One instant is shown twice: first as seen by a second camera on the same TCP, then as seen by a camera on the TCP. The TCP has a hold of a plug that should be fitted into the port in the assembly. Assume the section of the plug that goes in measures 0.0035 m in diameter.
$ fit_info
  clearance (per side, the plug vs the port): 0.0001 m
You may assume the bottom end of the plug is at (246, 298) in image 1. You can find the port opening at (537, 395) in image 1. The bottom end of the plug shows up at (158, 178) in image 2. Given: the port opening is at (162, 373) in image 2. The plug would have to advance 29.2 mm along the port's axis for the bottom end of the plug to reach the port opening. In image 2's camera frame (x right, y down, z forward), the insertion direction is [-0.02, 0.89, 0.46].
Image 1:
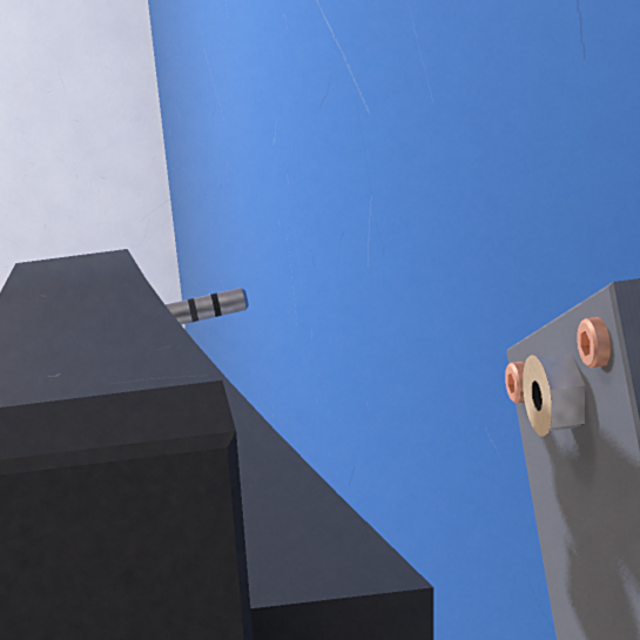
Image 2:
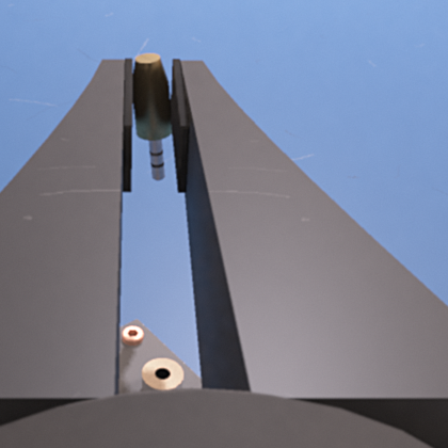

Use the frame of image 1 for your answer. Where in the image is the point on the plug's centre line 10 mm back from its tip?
(181, 312)
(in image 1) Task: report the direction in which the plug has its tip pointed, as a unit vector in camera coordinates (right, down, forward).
[0.97, -0.22, -0.09]
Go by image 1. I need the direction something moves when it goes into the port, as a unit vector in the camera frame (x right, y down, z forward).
[0.99, -0.12, -0.04]
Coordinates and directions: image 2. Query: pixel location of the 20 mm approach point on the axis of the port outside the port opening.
(165, 307)
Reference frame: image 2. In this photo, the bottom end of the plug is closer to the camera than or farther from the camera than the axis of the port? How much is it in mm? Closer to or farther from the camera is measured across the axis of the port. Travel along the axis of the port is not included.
farther, 39.8 mm
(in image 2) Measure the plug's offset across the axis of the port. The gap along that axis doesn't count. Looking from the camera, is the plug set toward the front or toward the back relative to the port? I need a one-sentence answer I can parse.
It is set toward the back.
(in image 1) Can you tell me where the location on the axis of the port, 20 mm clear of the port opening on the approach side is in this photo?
(369, 416)
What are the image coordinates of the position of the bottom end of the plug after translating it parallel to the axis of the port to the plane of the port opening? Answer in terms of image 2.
(155, 267)
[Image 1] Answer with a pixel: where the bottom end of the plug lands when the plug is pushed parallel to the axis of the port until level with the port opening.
(443, 273)
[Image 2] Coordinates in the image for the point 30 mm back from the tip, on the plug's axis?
(149, 74)
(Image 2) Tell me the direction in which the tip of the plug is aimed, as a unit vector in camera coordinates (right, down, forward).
[0.08, 0.88, 0.46]
